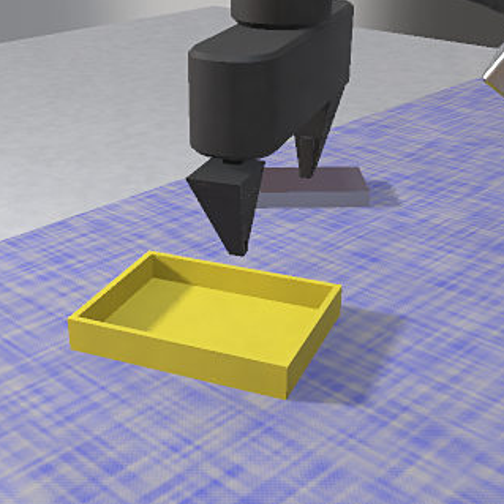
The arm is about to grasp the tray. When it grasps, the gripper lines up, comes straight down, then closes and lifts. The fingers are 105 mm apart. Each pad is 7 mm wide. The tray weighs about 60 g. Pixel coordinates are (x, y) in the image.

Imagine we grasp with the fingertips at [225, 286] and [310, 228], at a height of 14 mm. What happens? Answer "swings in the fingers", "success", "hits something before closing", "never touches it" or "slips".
success
